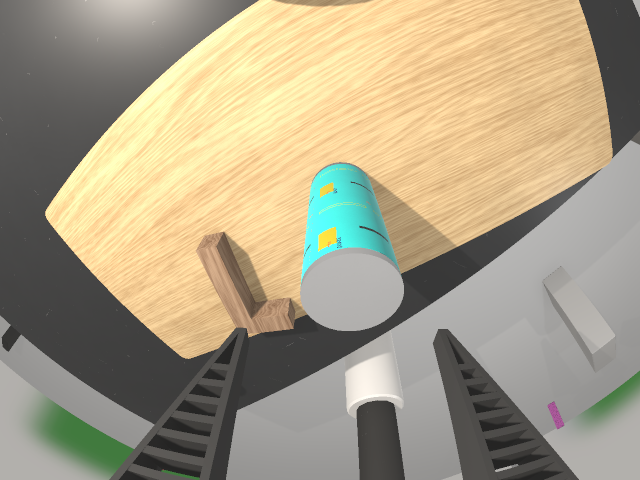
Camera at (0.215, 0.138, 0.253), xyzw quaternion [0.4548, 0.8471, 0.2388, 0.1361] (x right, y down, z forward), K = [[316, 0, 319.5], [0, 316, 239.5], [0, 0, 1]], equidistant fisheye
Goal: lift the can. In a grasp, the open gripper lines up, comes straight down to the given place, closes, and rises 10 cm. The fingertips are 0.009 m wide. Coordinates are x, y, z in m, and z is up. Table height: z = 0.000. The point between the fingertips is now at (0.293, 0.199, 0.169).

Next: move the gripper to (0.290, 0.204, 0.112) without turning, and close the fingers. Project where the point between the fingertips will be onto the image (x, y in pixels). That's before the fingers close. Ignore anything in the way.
(349, 258)

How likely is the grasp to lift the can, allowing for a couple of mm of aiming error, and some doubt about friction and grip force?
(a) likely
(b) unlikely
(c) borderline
a
